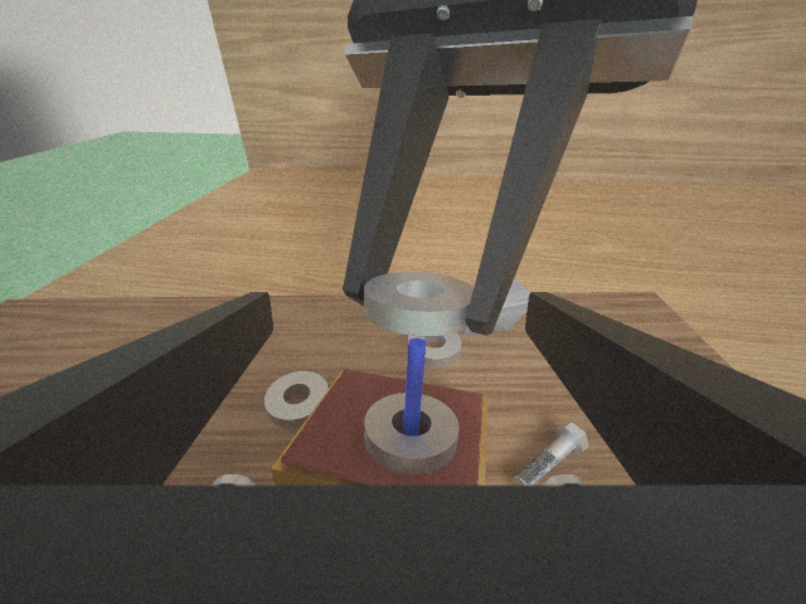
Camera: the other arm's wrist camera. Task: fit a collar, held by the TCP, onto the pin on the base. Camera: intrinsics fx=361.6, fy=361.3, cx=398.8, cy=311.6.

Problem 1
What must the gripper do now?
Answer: It's lined up and straight, so guide it straight on.
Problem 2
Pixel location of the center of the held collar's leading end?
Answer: (418, 311)
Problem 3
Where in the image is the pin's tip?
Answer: (417, 342)
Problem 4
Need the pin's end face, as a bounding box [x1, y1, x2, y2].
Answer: [408, 338, 426, 346]
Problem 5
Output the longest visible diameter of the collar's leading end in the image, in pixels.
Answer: 110
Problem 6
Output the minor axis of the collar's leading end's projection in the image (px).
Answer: 45
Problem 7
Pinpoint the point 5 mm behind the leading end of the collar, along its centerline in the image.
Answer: (419, 299)
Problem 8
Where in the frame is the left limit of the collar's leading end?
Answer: (364, 307)
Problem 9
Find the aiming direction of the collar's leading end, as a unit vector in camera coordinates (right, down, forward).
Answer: [-0.04, 0.91, 0.41]
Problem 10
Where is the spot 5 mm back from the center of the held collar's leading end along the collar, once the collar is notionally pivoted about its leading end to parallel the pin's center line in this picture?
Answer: (419, 299)
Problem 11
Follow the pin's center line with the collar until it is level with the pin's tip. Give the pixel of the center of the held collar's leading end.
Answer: (416, 342)
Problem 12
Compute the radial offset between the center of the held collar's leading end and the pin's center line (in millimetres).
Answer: 0.4
